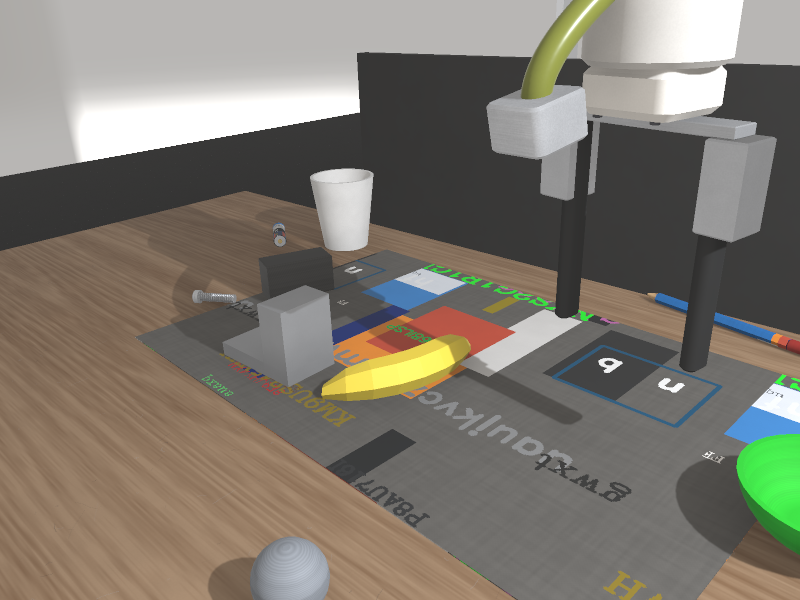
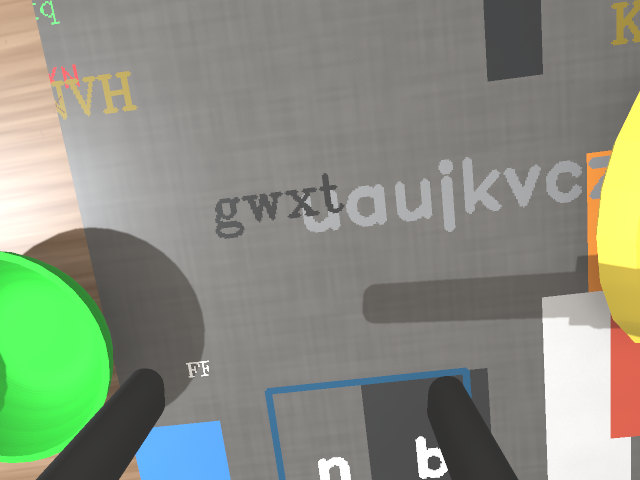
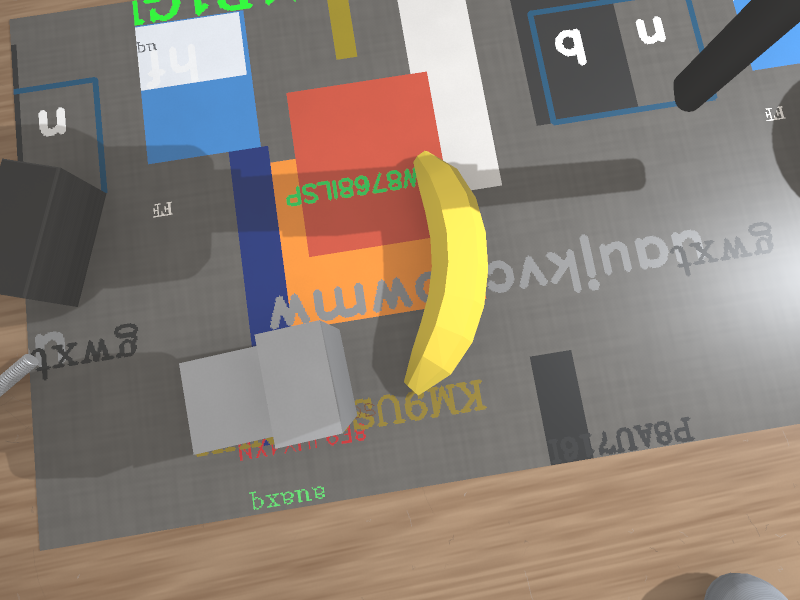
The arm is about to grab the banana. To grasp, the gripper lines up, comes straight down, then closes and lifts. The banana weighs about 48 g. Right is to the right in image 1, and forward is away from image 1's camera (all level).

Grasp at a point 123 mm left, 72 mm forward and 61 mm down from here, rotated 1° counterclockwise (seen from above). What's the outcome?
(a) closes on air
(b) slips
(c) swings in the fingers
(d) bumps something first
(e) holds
e
